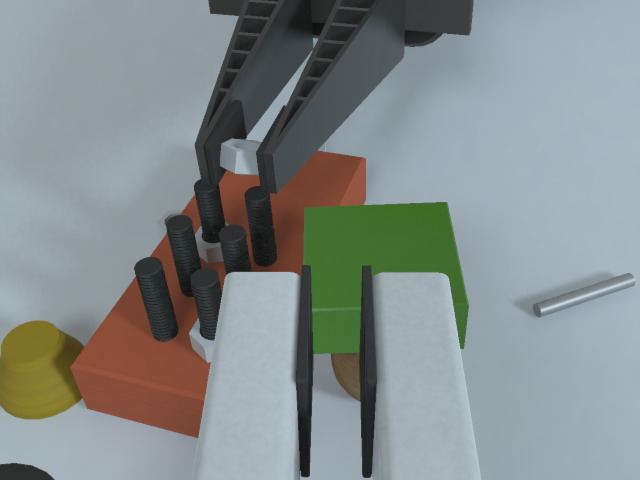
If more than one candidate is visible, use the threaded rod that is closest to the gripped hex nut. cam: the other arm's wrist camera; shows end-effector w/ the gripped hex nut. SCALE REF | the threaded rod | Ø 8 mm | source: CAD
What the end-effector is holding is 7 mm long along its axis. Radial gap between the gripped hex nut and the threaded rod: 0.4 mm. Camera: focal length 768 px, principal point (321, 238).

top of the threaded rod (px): (257, 193)
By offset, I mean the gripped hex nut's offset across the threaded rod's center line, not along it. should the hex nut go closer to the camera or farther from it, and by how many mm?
farther from the camera, 1 mm
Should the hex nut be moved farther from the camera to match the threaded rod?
Yes
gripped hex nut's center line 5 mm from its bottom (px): (246, 151)
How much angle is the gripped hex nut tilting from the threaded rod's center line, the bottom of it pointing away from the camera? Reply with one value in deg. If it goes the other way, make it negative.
-17
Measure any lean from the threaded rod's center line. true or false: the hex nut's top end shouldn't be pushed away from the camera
true
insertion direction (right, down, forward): [0.05, 0.75, 0.66]
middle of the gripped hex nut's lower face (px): (244, 167)
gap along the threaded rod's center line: 11 mm
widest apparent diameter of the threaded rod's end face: 25 px
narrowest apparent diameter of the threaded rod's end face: 15 px
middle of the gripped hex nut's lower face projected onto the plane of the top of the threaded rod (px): (248, 196)
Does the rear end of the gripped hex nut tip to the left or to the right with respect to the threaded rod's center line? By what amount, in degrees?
13° right
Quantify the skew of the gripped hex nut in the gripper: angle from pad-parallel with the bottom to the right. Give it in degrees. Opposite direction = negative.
-5
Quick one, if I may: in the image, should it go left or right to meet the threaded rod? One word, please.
right
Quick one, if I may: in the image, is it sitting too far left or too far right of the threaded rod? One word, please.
left
